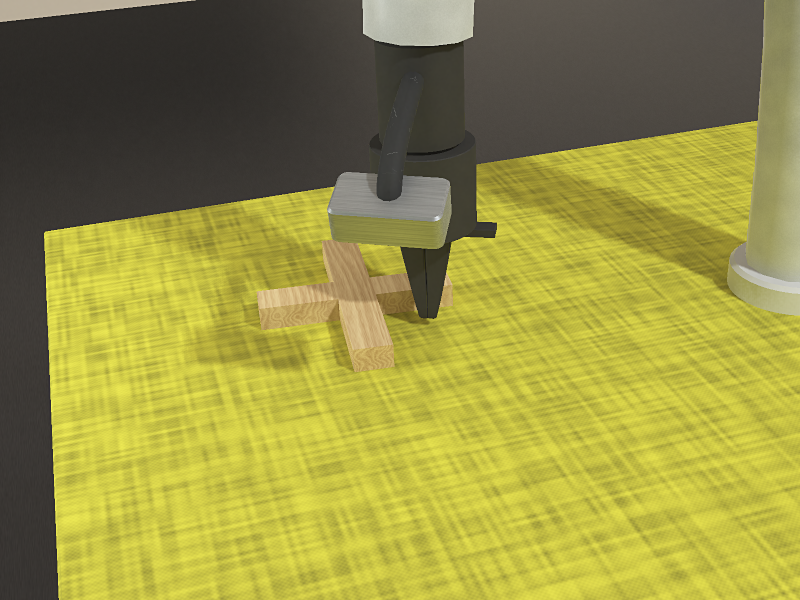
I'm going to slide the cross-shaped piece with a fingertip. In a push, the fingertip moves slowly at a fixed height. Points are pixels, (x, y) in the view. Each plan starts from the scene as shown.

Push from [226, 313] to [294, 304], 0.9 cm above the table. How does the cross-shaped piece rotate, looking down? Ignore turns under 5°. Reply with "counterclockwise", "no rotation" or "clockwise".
no rotation

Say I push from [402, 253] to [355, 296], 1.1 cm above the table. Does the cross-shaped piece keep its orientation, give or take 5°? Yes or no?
Yes

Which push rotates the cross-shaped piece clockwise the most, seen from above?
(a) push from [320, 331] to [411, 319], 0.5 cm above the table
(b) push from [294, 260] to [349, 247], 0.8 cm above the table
(b)

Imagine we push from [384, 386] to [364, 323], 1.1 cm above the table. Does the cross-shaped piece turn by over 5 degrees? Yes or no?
No
